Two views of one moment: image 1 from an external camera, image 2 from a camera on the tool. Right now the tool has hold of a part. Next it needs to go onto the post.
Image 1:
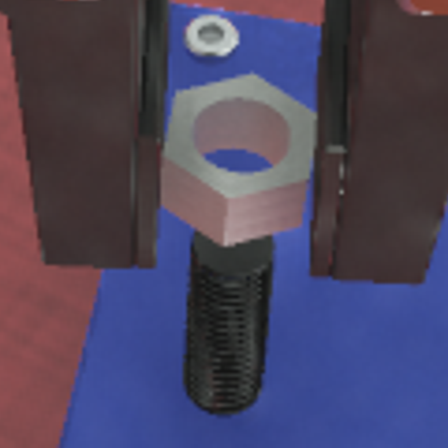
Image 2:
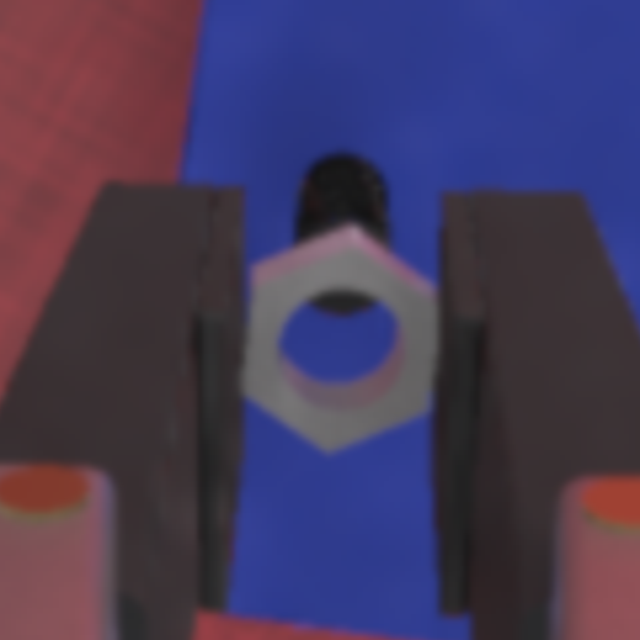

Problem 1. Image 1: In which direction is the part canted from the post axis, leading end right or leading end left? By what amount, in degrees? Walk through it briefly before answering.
Leading end at (234, 185)
10 mm back along its center line: (245, 110)
If it were straight, that would be at (239, 115)
The difference has a component of 5.1 px right
At about 11.63 px/mm, that's 5.1 / 11.63 = 0.4 mm
Its back end leans asin(0.4 / 10) = 2° that way, so its leading end points left
Final answer: left, 2°
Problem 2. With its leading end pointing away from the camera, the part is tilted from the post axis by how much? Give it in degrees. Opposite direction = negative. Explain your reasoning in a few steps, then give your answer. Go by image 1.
If it were straight, the part would be seen about 37° from end-on
It's seen about 41° from end-on
Its back end leans 41 - 37 = 4° farther from the camera, so its leading end points closer to the camera
Final answer: -4
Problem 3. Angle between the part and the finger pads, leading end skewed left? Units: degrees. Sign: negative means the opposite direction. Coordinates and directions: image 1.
3
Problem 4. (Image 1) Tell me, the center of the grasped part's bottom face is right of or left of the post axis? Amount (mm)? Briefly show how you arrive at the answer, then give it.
Leading end at (234, 185), post at (233, 243)
Gap along the axis ≈ 10.3 mm
Pushed straight on, it lands at (229, 253)
Its miss has a component of 3.0 px left
Scale that way ≈ 10.94 px/mm
Offset = 3.0 / 10.94 = 0.3 mm
Final answer: left, 0.3 mm
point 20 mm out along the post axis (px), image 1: (243, 107)
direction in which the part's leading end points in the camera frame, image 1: [-0.02, 0.61, 0.79]
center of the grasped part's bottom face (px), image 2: (337, 325)
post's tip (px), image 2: (342, 269)
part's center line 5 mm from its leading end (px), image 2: (340, 343)
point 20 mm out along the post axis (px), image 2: (341, 353)
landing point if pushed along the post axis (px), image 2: (338, 284)
